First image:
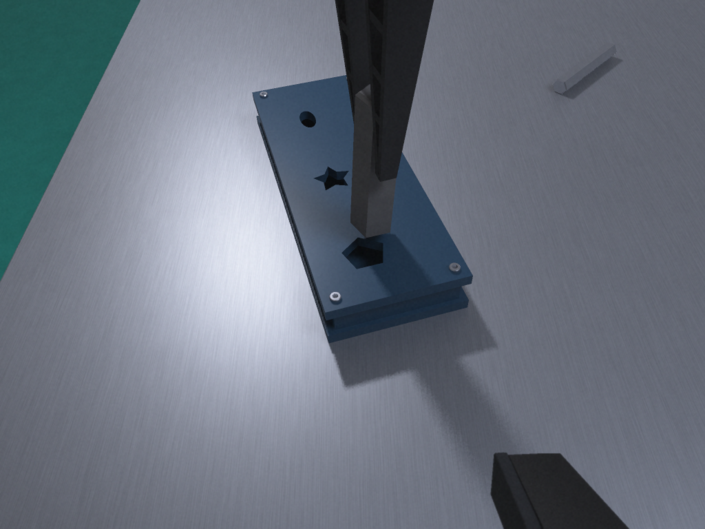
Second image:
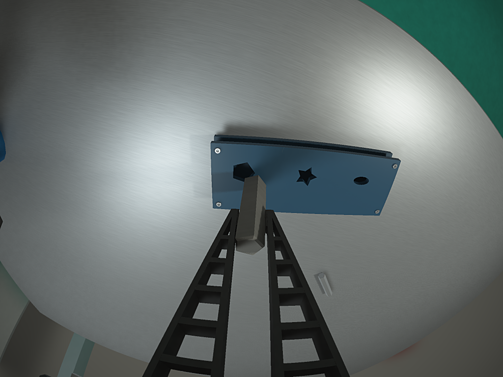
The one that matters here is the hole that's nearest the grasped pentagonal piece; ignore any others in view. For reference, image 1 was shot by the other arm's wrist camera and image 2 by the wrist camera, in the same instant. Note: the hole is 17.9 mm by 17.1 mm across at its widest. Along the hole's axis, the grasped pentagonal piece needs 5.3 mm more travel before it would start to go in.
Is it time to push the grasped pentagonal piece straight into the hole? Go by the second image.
No. Tilt the grasped pentagonal piece's back end 2° to the right and 3° toward the viewer, pivoting on its tip. Roll it 2° clockwise, as seen from its back end. Shift the grasped pentagonal piece 9 mm to the left and 6 mm toward the viewer. Then guide it straight in.
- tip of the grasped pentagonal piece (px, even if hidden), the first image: [371, 225]
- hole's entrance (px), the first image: [364, 252]
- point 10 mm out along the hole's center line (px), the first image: [363, 235]
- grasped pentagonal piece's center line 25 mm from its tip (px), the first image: [375, 178]
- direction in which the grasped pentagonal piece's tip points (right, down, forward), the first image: [-0.03, 0.66, 0.75]
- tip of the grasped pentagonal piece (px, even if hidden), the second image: [254, 183]
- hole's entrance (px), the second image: [243, 172]
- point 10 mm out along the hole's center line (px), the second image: [242, 178]
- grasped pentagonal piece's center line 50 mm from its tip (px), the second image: [250, 230]
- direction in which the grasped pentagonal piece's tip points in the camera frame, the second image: [0.06, -0.57, 0.82]
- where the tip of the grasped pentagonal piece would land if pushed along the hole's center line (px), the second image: [254, 180]
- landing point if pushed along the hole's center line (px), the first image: [372, 234]
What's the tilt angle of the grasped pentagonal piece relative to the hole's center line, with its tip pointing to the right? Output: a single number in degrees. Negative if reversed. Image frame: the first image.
-4
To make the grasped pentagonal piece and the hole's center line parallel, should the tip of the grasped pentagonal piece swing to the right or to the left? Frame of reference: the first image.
right
